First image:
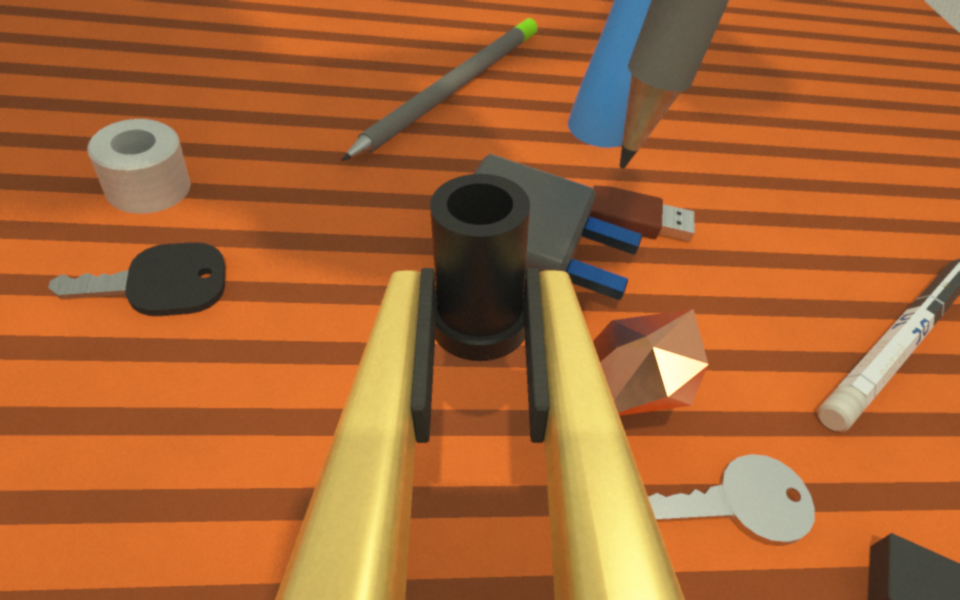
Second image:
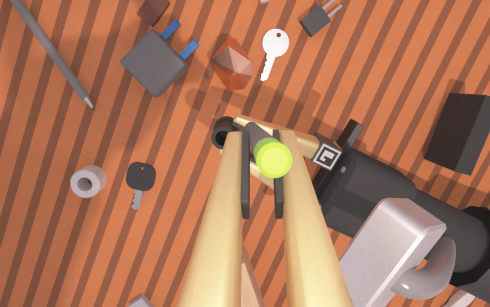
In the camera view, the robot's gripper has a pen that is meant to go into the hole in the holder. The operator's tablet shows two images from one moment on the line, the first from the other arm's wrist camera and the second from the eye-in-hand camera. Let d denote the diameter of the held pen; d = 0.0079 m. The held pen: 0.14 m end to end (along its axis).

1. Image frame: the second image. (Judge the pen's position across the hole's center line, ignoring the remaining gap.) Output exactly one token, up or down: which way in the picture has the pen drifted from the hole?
up
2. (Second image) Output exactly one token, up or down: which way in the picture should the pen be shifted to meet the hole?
down
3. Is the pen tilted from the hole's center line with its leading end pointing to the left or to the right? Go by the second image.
Left
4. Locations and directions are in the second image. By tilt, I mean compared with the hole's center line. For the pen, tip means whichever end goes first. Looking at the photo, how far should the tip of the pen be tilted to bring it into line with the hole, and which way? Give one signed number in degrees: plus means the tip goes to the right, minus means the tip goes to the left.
4°
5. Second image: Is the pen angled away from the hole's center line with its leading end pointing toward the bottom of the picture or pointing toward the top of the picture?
Down
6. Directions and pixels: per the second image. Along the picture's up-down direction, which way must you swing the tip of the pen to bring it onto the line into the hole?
Upward
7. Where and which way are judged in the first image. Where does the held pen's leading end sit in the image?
(622, 166)
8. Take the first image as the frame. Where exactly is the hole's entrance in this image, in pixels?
(480, 203)
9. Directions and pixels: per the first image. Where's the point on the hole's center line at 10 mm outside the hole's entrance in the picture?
(480, 151)
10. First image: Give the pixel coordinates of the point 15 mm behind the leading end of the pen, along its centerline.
(664, 61)
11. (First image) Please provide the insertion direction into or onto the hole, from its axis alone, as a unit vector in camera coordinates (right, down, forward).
[0.00, 0.69, 0.73]
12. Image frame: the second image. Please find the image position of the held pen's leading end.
(250, 127)
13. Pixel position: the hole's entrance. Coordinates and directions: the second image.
(223, 138)
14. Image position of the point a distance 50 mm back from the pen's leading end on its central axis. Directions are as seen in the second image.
(254, 132)
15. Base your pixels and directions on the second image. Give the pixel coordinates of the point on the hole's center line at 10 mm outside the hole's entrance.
(221, 142)
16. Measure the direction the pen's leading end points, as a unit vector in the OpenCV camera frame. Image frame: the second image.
[-0.02, -0.13, 0.99]
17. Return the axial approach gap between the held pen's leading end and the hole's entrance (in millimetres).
16 mm
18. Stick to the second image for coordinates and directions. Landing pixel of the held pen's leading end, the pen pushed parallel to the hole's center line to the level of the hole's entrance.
(251, 121)
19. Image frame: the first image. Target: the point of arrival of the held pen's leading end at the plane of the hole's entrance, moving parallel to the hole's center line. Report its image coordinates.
(605, 253)
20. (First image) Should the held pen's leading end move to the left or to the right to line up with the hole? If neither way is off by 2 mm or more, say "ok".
Left
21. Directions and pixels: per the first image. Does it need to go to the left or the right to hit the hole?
left
